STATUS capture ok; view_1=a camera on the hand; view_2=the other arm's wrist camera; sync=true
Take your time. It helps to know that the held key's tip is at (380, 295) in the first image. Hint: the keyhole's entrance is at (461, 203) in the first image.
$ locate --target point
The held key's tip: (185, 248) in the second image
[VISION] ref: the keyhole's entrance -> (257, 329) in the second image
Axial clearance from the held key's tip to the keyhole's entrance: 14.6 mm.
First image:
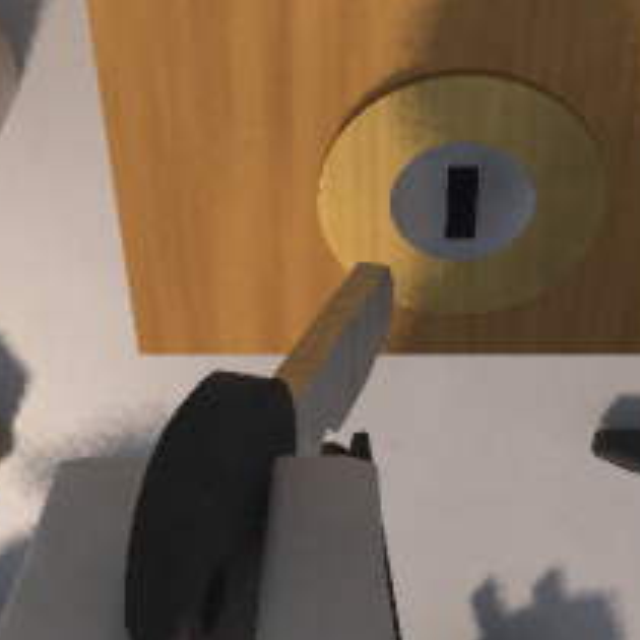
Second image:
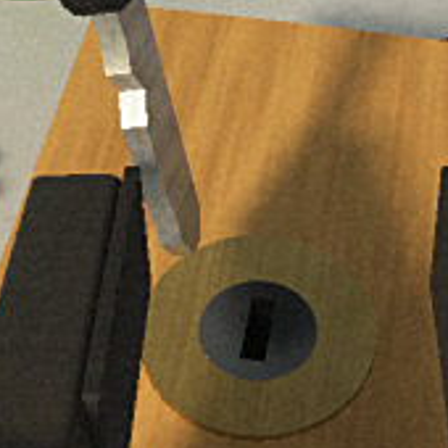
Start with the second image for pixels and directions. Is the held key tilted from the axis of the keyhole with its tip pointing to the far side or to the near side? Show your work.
Tip at (185, 248)
20 mm back along its center line: (140, 91)
If it were straight, that would be at (175, 126)
The difference has a component of 46.5 px to the far side
At about 7.19 px/mm, that's 46.5 / 7.19 = 6.5 mm
Its back end leans asin(6.5 / 20) = 19° that way, so its tip points to the near side
Final answer: near side
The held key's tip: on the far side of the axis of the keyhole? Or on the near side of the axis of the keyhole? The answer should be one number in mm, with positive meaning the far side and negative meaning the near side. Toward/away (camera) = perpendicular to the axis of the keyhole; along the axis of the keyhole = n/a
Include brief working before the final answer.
The second image: tip at (185, 248), keyhole at (257, 329)
The first image: tip at (380, 295), keyhole at (461, 203)
Let g be the gap along the axis, d the offset away from the second image's camera, and s the offset to the right in the second image
s ≈ -7.9 mm
In the second image it looks 9.0 mm out along the axis: 0.54 g + 0.84 d + 0.04 s = 9.0
In the first image it looks 7.6 mm out along the axis: 0.57 g - 0.82 d - 0.08 s = 7.6
Solving: g = 14.6 mm, d = 1.7 mm
Final answer: 1.7
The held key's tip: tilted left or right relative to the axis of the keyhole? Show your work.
Tip at (185, 248)
20 mm back along its center line: (140, 91)
If it were straight, that would be at (175, 126)
The difference has a component of 35.8 px left
At about 9.98 px/mm, that's 35.8 / 9.98 = 3.6 mm
Its back end leans asin(3.6 / 20) = 10° that way, so its tip points right
Final answer: right
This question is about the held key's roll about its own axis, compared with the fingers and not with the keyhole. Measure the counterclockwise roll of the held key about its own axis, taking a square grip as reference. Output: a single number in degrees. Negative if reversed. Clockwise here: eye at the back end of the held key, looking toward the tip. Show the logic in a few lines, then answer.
Across its tip, its midline runs from (174, 249) to (197, 248)
Square in the fingers, that would run from (174, 249) to (197, 247)
So it's rolled about 2° clockwise
Final answer: -2
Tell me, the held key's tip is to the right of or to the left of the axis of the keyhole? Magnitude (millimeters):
left, 7.9 mm
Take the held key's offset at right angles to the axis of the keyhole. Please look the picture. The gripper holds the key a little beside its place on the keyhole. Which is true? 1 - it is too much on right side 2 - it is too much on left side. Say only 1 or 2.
2
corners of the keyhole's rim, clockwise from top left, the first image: (447, 165), (479, 165), (475, 238), (445, 238)
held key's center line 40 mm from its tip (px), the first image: (218, 538)
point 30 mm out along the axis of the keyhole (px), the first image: (482, 416)
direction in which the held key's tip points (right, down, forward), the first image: [0.25, -0.31, 0.92]
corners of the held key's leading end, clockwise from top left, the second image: (177, 242), (199, 241), (194, 255), (171, 256)
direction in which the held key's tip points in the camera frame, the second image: [0.18, 0.79, 0.59]
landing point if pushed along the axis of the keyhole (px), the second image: (191, 320)
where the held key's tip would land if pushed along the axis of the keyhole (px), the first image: (380, 203)
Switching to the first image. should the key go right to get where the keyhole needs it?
yes
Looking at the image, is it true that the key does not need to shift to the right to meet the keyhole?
No
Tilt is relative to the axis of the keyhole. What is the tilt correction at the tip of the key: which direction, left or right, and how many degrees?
Left, 13°
